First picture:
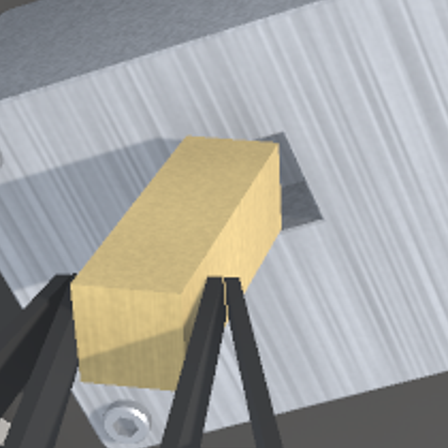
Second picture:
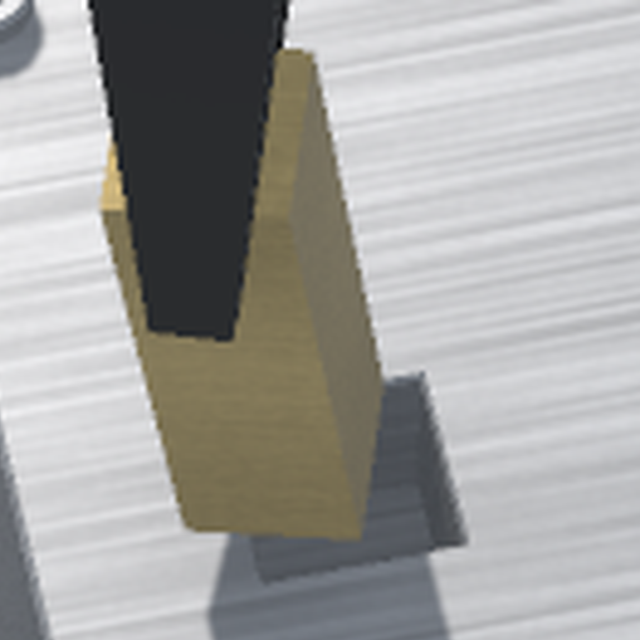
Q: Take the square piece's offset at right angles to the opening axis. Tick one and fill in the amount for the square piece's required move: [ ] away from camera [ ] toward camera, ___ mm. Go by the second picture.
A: Away from camera, 1.1 mm
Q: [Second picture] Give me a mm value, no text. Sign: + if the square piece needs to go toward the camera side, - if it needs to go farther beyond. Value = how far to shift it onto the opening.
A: -1.1
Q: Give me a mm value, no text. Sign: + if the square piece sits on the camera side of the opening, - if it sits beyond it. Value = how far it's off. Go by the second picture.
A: 1.1
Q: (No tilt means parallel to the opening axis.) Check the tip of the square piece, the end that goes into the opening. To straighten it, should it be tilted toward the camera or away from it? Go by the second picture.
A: Toward the camera
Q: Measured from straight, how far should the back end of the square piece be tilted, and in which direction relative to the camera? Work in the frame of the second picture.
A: 5.1°, away from the camera
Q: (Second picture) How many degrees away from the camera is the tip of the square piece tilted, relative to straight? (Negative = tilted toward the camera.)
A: 5.1°
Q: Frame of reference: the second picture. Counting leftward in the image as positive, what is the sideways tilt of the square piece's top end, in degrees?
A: 6.7°
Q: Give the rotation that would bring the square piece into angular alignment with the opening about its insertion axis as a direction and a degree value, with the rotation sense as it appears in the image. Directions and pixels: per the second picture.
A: anticlockwise 19.8 deg
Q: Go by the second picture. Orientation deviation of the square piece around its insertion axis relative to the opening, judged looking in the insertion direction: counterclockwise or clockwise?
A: clockwise
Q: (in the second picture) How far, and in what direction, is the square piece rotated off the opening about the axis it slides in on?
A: 19.8 degrees clockwise
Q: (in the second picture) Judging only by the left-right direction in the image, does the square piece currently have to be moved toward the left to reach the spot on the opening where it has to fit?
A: No
